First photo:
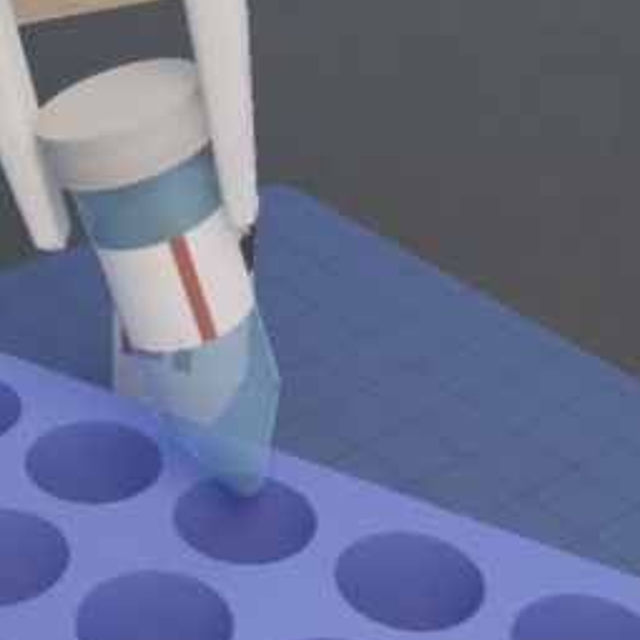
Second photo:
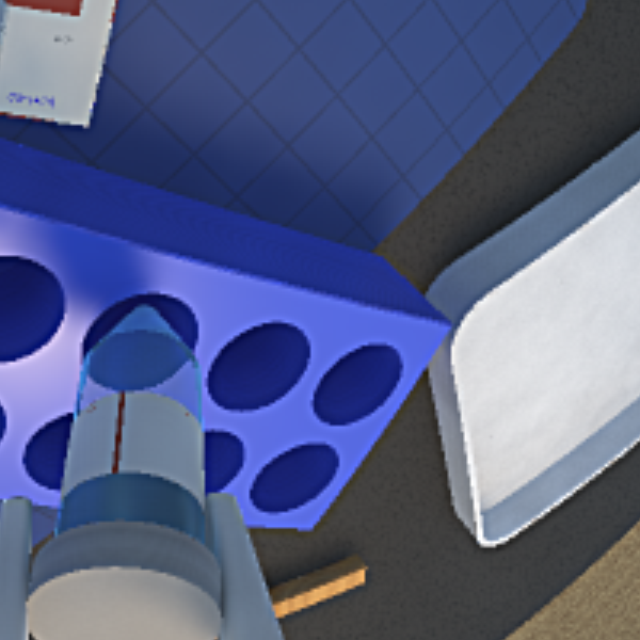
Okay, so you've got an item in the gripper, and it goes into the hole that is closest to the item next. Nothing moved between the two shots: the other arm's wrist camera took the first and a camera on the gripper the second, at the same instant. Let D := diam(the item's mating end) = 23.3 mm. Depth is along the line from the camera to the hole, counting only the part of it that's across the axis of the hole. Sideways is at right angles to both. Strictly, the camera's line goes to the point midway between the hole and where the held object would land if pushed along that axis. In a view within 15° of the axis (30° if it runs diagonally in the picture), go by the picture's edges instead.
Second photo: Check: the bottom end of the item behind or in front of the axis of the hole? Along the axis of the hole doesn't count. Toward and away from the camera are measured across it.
In front
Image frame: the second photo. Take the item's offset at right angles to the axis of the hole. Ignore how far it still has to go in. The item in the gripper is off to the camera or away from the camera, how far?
To the camera, 7.6 mm.
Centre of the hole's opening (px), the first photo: (245, 517)
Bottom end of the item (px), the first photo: (248, 486)
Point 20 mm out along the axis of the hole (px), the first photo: (251, 430)
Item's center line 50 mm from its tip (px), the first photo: (170, 258)
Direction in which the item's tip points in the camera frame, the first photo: [0.28, 0.75, 0.60]
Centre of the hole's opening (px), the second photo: (140, 344)
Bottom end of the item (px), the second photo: (144, 316)
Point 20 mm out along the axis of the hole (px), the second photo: (169, 400)
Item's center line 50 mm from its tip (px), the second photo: (133, 484)
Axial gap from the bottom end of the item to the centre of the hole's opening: 1.1 mm
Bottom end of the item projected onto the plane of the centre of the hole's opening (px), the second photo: (142, 313)
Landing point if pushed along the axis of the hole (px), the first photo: (248, 490)
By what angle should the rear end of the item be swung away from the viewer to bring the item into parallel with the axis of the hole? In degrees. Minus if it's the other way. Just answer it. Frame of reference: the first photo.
0
